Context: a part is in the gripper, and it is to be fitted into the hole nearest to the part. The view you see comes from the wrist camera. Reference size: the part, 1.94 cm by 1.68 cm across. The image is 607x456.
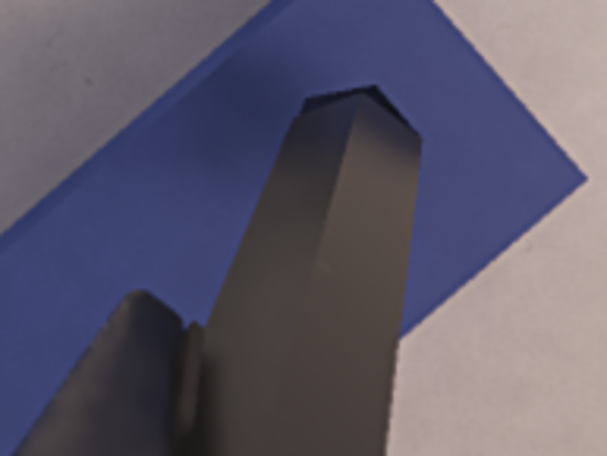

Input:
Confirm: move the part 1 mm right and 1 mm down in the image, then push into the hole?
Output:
Not yet. Tilt the part's back end 9° right and 7° up in the image, pivoting on its tip. Twist it 12° clockwise, as seen from its back end. Then make that move, and push it straight in.
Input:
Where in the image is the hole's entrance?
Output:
(352, 151)
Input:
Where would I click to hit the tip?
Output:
(353, 161)
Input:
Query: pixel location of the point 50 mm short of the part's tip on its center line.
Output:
(307, 339)
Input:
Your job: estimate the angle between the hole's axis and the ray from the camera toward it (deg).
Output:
12°
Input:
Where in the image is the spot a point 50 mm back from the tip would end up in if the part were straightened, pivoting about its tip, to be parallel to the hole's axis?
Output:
(388, 277)
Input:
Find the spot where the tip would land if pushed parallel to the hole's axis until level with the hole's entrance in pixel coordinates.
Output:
(347, 141)
